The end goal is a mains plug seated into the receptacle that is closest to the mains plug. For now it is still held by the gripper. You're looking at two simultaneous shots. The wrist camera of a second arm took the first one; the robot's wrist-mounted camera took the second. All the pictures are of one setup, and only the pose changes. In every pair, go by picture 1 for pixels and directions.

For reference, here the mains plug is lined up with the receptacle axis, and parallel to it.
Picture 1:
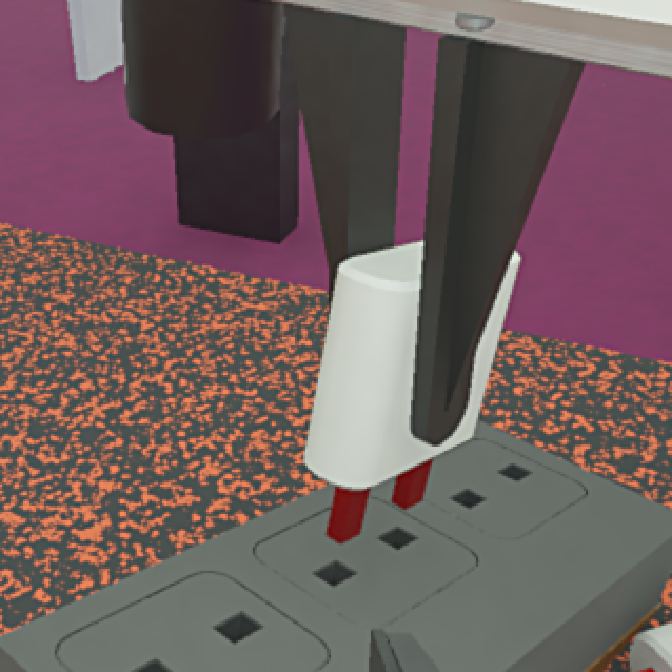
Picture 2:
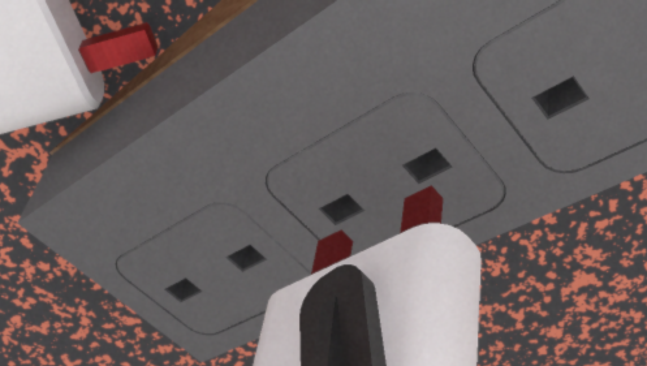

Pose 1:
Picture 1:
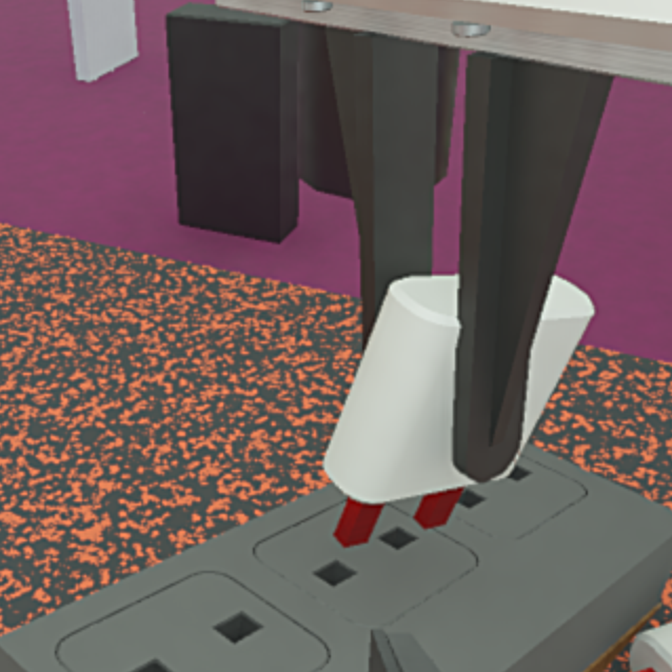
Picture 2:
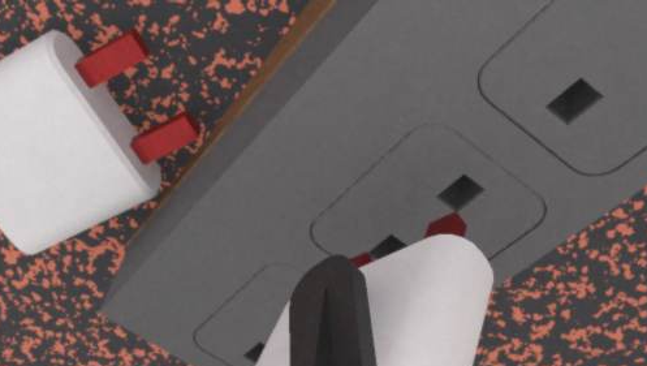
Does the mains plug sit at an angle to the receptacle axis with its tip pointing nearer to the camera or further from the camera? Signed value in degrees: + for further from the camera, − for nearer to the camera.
5

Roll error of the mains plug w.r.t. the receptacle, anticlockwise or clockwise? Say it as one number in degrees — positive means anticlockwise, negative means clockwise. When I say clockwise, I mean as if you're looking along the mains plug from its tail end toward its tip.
-14

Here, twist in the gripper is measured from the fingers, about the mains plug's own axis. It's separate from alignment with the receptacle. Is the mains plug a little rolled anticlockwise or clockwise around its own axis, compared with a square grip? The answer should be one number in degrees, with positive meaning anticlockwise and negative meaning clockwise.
0

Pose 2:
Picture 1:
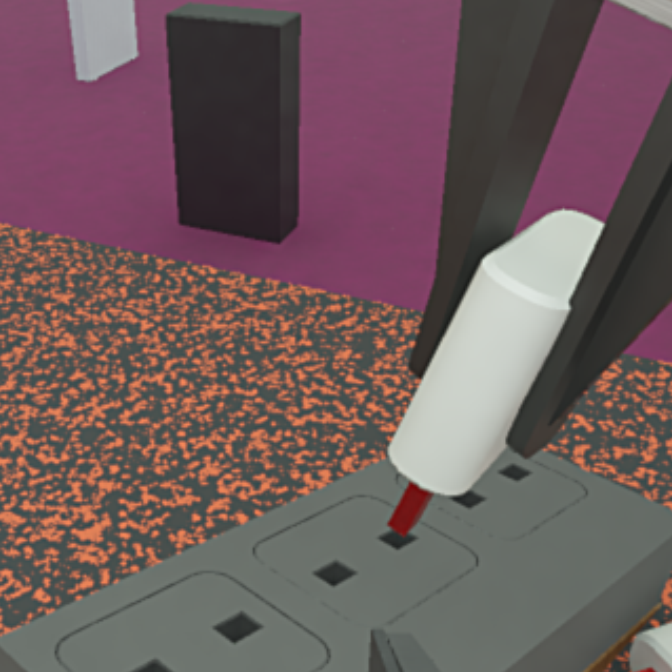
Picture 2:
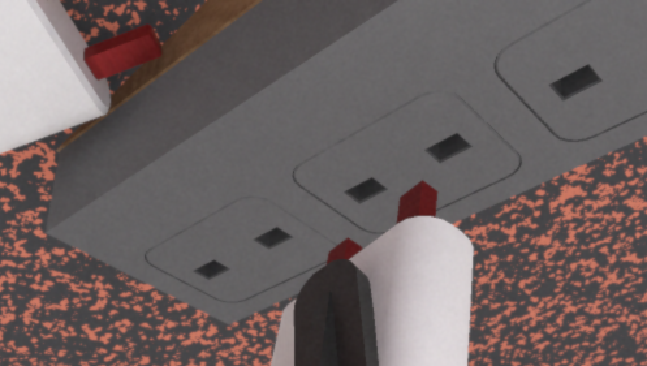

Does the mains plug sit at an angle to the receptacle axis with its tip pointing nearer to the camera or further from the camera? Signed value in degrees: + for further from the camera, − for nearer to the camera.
7

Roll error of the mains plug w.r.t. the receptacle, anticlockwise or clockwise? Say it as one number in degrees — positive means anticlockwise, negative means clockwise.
12

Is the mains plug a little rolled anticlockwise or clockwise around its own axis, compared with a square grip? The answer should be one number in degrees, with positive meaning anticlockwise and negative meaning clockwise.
12

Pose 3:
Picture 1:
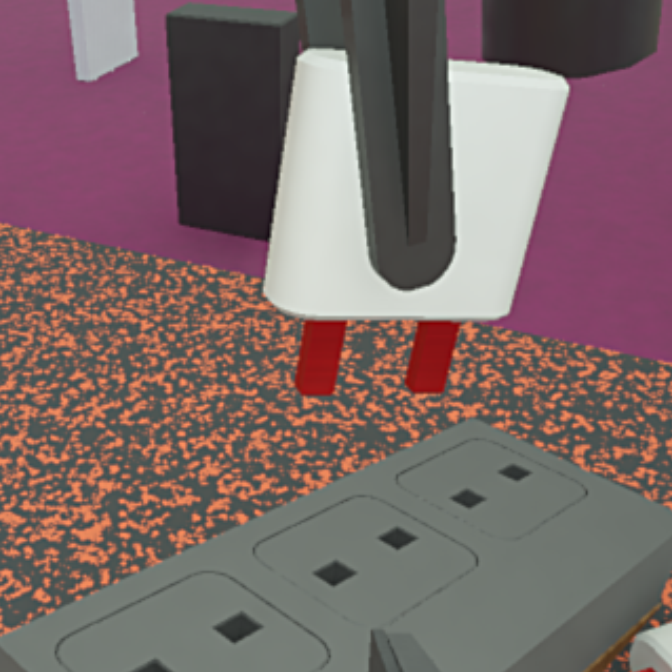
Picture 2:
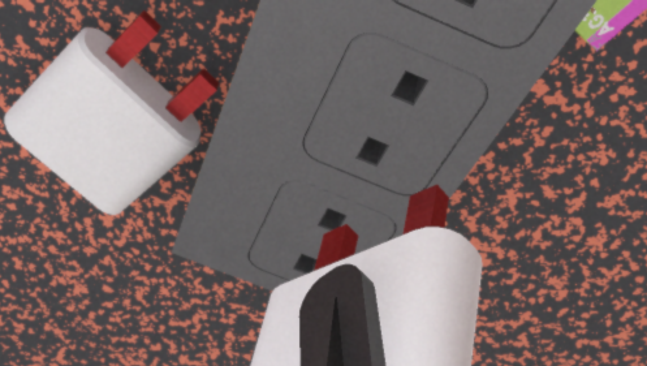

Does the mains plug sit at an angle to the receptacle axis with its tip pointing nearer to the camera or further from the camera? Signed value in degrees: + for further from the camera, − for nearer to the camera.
0

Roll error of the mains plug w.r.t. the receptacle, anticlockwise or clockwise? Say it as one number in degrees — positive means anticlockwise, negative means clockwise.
-29

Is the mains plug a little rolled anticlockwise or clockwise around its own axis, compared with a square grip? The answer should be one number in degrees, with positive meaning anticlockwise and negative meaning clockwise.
0

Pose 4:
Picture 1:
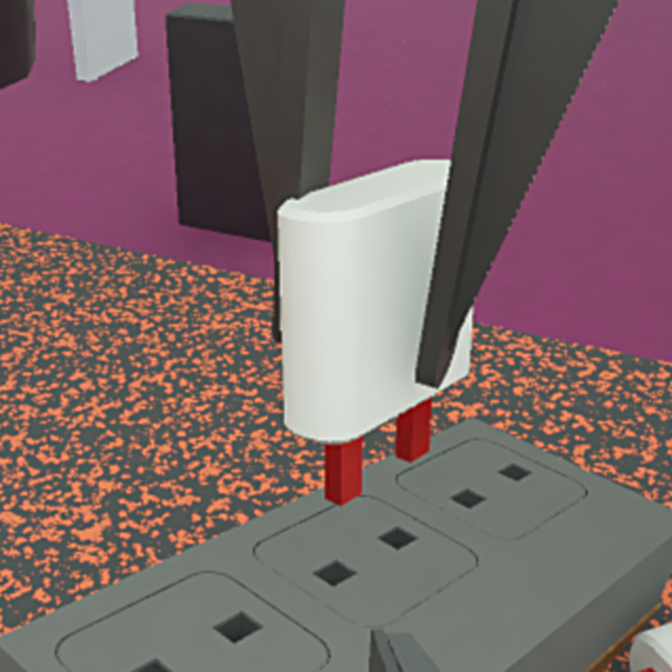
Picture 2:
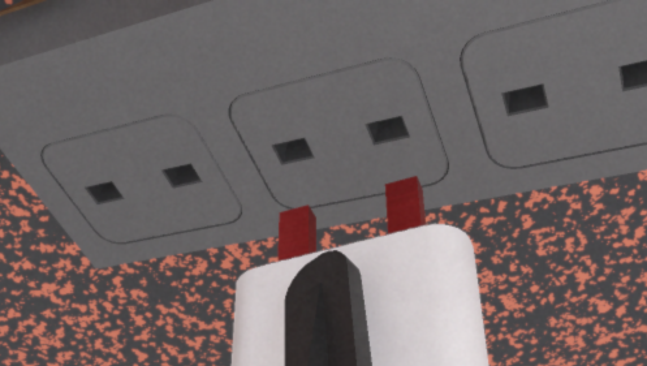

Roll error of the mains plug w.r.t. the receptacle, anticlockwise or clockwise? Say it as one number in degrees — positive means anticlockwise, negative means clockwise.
0

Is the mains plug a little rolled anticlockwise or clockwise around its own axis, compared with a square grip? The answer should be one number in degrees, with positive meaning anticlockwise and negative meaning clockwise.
-19
